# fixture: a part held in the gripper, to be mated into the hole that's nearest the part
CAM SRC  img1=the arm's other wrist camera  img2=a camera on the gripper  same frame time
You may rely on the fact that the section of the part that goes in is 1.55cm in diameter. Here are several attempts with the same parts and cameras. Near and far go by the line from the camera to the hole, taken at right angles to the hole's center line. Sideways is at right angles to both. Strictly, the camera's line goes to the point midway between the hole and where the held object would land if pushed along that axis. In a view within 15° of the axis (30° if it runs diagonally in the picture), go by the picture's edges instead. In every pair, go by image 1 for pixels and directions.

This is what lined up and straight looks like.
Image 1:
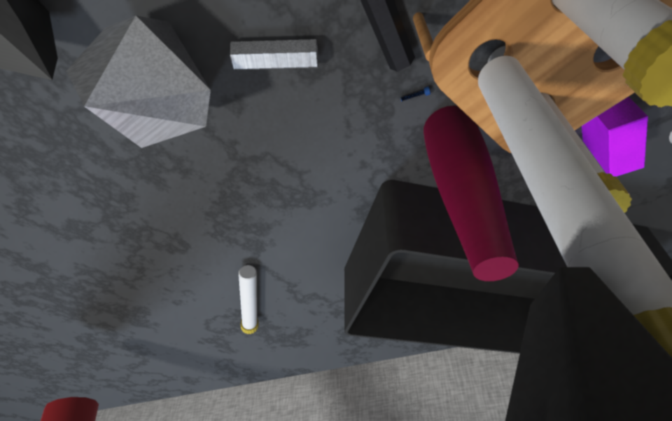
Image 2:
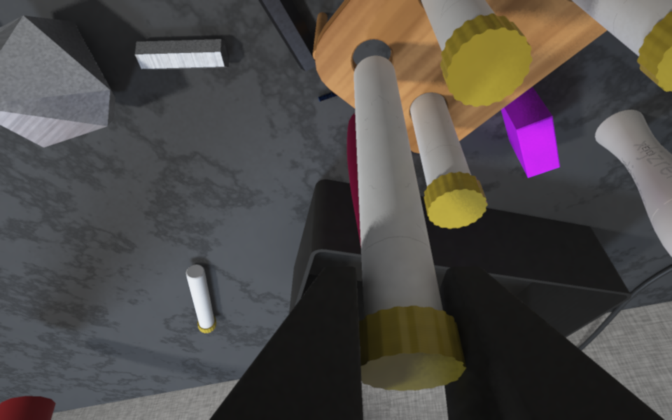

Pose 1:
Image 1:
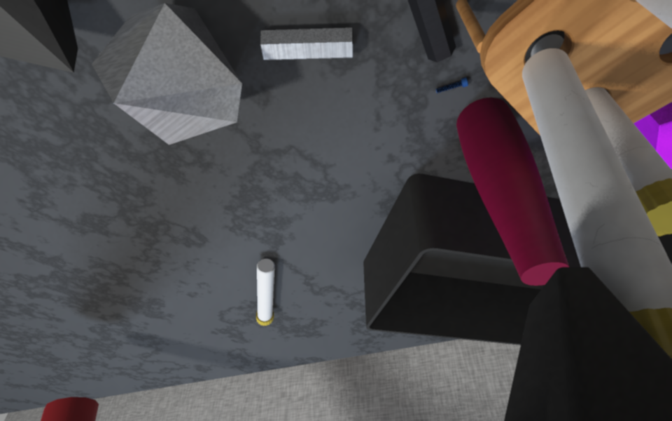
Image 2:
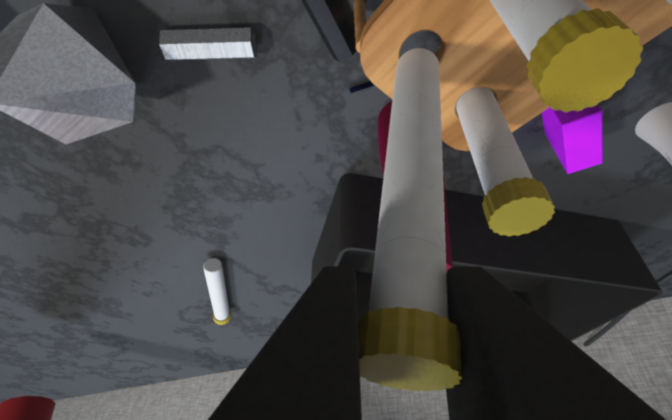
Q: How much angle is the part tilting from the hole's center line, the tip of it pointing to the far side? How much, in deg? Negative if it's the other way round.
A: 7
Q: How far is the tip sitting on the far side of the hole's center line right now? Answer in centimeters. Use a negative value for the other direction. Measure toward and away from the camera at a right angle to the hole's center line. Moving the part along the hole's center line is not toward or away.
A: 0.1
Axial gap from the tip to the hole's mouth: 0.5 cm

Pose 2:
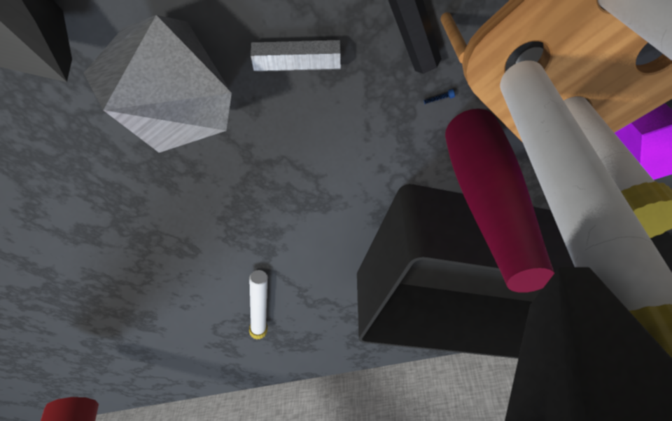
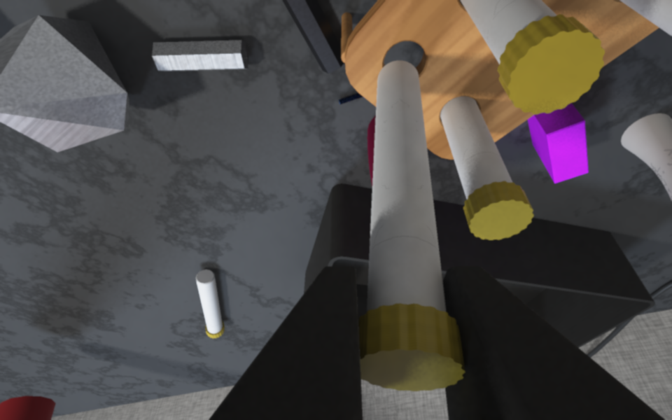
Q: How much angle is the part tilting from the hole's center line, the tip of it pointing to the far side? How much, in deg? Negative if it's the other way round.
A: 4
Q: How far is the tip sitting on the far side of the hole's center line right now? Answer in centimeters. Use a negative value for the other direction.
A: 0.1
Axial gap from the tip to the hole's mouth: 0.5 cm

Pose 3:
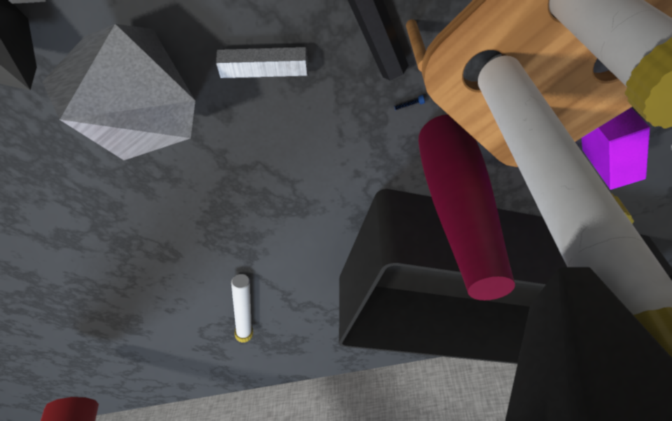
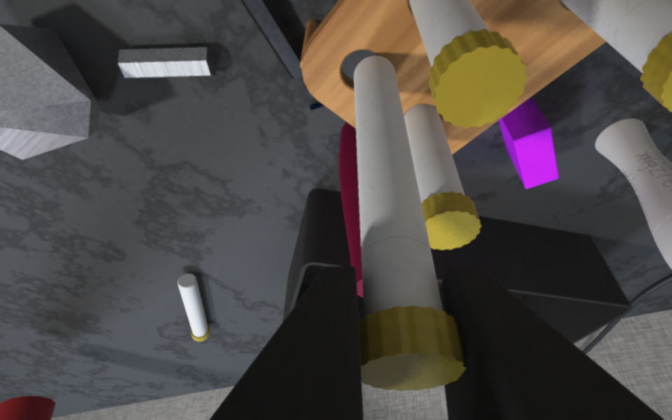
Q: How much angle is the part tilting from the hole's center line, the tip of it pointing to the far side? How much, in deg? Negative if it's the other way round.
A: 0
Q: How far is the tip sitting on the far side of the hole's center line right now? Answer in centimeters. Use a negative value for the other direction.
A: 0.3
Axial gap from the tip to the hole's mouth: 0.2 cm
